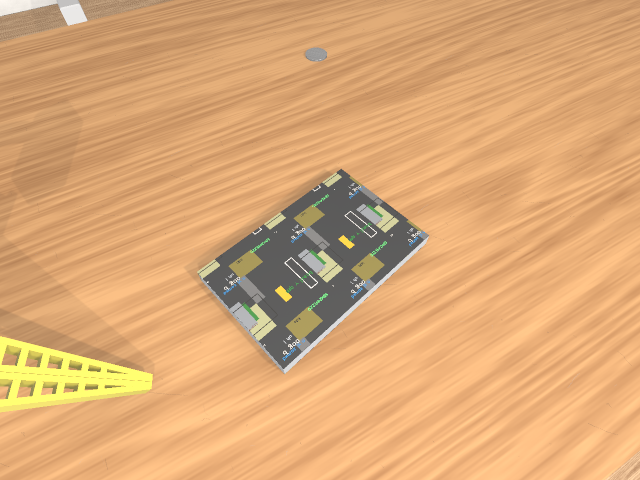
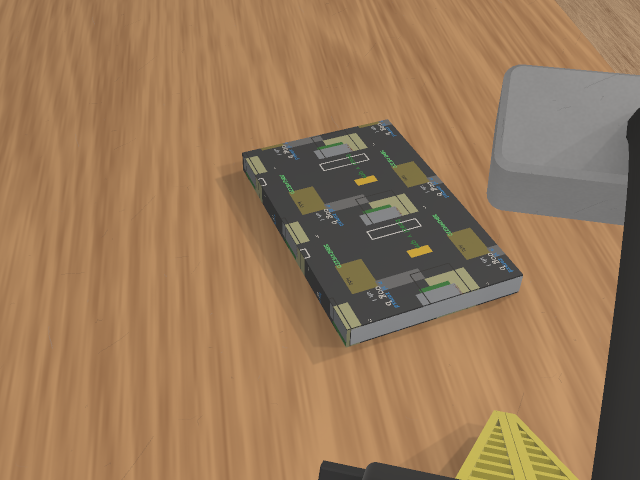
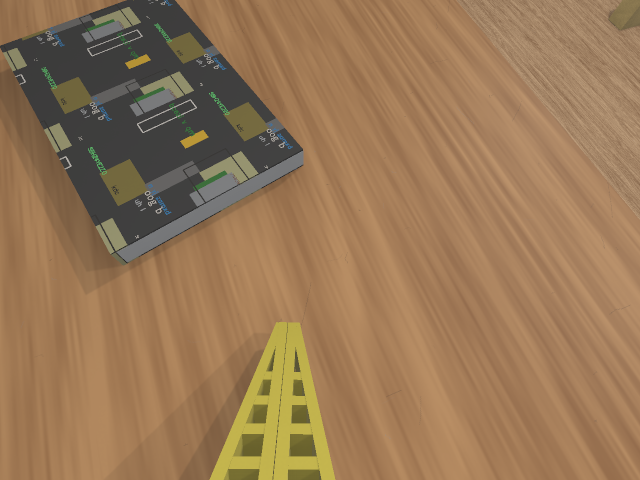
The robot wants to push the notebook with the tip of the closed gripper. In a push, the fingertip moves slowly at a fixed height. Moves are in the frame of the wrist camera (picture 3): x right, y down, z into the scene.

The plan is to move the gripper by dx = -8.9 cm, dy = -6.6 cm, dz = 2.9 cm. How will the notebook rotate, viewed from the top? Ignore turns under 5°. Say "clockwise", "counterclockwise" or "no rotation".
clockwise
